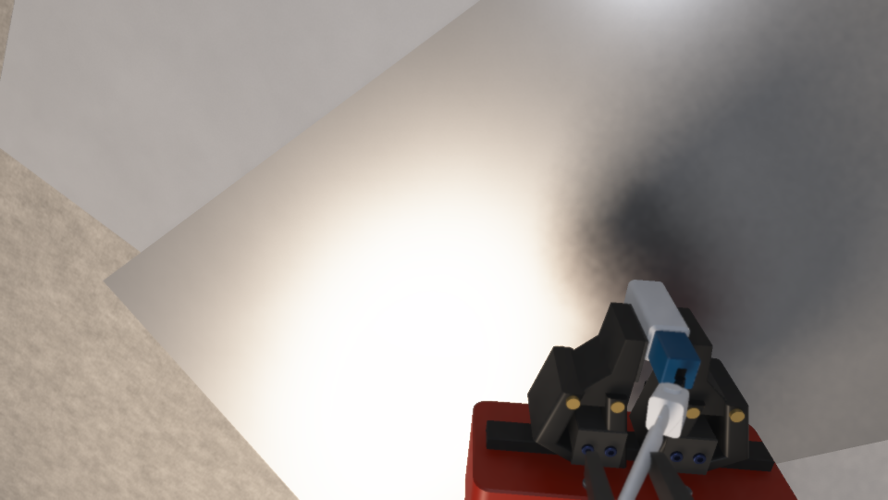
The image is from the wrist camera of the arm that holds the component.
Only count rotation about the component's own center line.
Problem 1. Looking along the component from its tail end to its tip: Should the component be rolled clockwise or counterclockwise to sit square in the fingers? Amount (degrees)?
2° counterclockwise

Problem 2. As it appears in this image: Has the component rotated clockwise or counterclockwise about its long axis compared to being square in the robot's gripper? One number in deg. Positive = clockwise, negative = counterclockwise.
2
